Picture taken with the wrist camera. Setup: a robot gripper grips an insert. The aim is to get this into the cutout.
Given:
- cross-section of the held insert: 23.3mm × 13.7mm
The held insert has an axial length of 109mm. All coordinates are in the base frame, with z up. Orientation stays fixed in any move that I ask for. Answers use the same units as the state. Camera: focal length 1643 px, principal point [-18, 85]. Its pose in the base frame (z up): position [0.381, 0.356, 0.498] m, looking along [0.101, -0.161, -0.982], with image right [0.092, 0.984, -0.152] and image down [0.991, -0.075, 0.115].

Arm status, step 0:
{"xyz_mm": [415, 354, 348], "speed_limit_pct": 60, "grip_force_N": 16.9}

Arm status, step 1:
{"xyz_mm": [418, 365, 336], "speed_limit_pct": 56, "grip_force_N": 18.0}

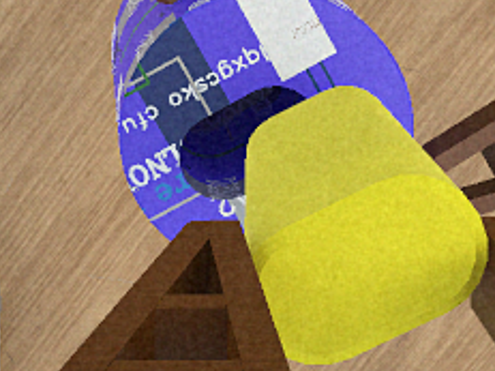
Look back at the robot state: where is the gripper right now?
[418, 365, 336]
